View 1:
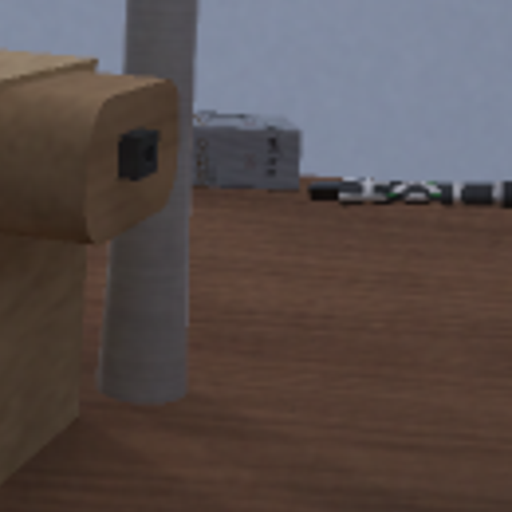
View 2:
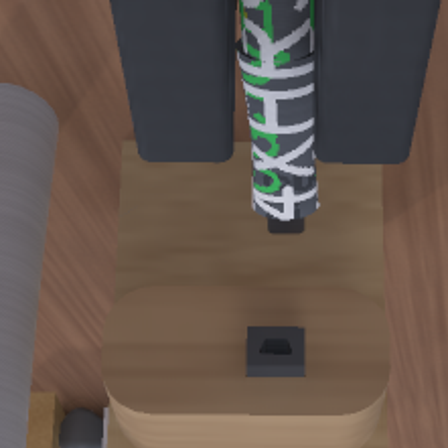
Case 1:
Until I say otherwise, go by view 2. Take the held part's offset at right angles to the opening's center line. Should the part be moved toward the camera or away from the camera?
toward the camera
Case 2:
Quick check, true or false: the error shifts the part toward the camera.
False
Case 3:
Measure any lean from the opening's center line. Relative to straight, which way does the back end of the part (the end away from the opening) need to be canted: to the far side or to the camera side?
Far side
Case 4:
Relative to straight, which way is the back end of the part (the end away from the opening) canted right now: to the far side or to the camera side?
Camera side
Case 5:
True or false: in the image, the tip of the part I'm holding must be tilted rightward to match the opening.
False
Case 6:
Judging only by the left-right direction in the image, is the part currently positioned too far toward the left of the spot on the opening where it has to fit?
No
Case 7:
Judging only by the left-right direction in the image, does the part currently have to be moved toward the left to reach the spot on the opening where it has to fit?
Yes
